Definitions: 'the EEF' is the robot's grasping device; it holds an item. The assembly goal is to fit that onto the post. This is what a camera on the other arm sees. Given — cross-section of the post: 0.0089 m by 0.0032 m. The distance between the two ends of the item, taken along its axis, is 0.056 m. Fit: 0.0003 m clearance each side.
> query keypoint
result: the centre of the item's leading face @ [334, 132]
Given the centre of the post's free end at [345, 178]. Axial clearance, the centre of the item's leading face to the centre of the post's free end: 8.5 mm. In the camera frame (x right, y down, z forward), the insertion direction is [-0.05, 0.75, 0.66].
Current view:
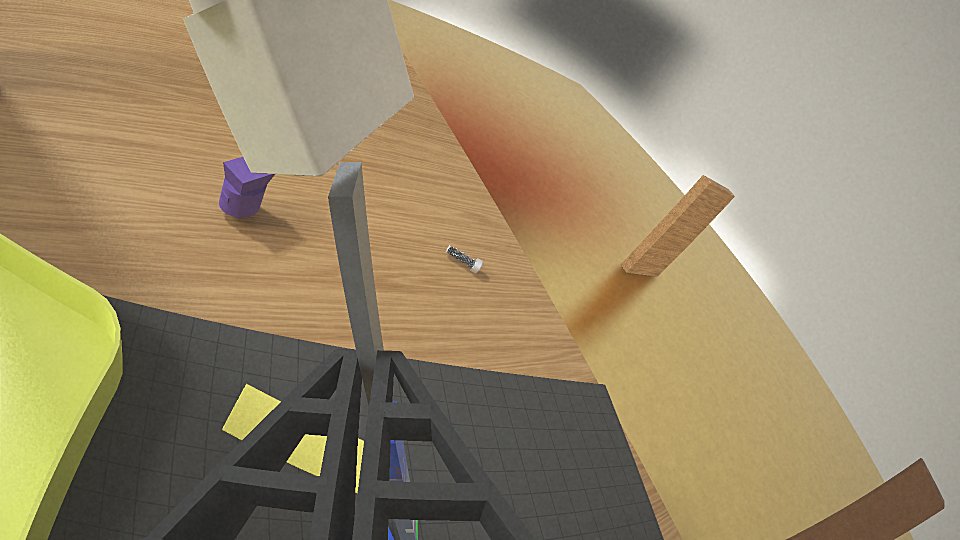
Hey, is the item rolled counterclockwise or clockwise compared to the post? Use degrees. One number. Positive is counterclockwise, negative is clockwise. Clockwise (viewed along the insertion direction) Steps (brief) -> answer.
Across its leading end, its midline runs from [282, 176] to [378, 98]
Matched to the post, that would run from [317, 171] to [346, 104]
So it's rolled about 30° clockwise
Answer: -30

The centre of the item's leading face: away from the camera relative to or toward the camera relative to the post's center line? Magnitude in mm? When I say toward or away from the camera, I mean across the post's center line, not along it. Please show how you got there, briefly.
Leading end at [334, 132], post at [345, 178]
Gap along the axis ≈ 8.5 mm
Pushed straight on, it lands at [341, 193]
Its miss has a component of 14.2 px toward the camera
Scale that way ≈ 3.92 px/mm
Offset = 14.2 / 3.92 = 3.6 mm
Answer: toward, 3.6 mm
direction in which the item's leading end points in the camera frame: [0.19, 0.73, 0.66]
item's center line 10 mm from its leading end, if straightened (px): [326, 51]
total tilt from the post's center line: 14°
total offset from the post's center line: 3.7 mm
